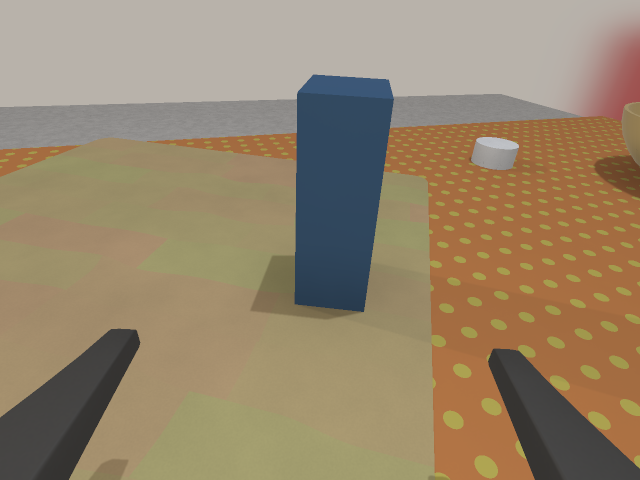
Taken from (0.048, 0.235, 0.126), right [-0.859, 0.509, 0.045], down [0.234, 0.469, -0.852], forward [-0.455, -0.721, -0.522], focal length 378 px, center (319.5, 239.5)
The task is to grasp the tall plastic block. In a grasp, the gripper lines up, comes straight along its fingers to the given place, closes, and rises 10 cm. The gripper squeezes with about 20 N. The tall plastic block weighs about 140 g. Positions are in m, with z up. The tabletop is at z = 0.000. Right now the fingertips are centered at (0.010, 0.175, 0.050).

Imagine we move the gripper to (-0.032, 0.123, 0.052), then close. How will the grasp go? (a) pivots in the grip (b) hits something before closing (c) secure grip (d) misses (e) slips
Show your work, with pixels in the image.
Open fingertips: (227, 214) and (452, 226)
Their height above the table: 0.052 m
Way in: clear.
Between the pads: nothing. They close 0.003 m short of it.
Answer: d
